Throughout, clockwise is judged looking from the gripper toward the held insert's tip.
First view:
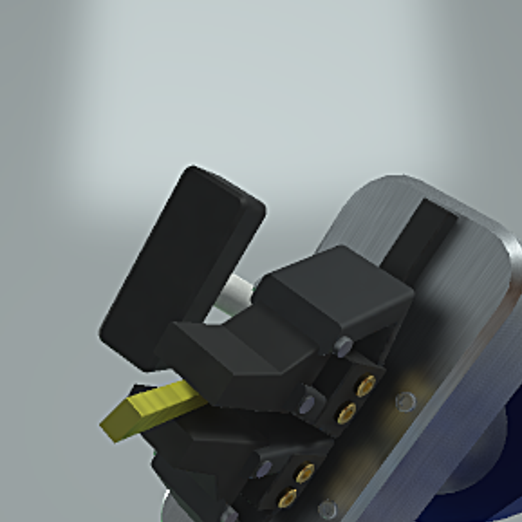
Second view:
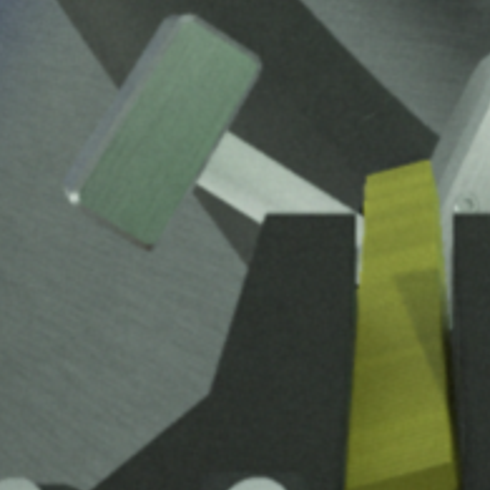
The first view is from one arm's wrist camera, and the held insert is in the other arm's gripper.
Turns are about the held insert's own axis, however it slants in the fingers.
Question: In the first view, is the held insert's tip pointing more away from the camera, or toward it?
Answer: Toward
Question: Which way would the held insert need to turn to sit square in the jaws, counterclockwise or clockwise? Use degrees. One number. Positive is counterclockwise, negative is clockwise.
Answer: -14
